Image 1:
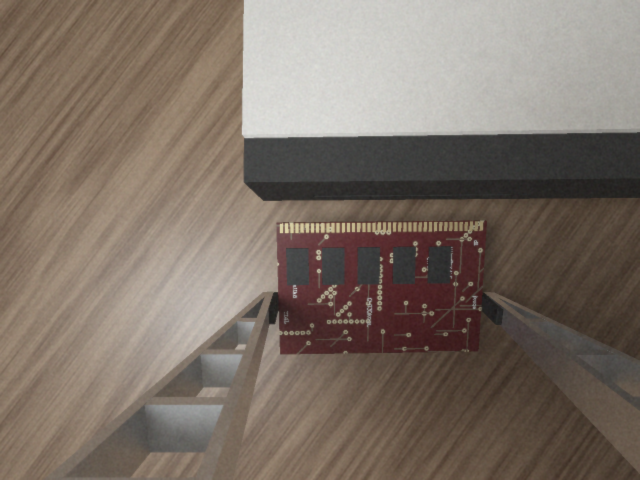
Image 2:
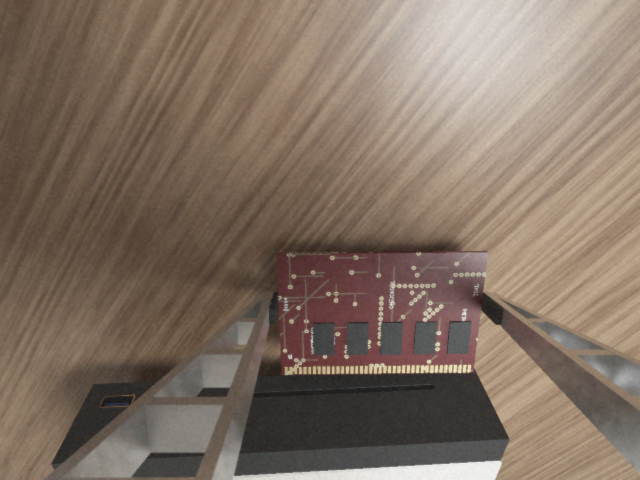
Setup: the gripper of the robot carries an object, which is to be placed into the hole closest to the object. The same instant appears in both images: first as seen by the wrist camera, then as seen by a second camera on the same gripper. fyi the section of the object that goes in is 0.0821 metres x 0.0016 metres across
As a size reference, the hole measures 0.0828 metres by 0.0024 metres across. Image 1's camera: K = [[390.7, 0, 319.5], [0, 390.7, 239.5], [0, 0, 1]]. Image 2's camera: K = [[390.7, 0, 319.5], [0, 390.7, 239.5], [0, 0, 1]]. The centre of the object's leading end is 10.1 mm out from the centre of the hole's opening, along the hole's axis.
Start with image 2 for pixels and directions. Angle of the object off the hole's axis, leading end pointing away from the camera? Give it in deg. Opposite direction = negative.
-14

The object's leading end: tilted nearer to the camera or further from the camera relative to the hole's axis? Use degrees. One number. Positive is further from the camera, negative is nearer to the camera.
-14

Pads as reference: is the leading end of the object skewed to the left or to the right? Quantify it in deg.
Right, 1°

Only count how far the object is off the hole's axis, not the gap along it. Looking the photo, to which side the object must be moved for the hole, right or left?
Left

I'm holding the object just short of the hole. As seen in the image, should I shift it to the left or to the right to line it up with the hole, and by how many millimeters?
To the left, 14.6 mm

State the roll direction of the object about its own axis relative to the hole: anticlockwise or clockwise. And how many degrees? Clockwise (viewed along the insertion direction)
Clockwise, 3°

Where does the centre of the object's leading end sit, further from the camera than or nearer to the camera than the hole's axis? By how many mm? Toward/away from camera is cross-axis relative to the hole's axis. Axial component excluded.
Further, 3.6 mm
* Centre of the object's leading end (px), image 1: (381, 221)
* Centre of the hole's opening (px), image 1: (420, 195)
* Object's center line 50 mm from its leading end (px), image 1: (379, 341)
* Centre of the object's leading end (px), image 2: (377, 372)
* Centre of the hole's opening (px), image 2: (341, 390)
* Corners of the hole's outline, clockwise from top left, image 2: (249, 392), (430, 384), (432, 388), (249, 397)
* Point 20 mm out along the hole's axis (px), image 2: (343, 358)
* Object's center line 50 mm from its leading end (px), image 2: (381, 263)
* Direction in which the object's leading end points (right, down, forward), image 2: [0.01, 0.96, 0.29]
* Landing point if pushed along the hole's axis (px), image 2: (375, 388)
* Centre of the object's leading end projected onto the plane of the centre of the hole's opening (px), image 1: (381, 195)

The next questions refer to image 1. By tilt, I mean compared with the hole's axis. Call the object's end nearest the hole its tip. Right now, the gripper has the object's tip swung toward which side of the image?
Right
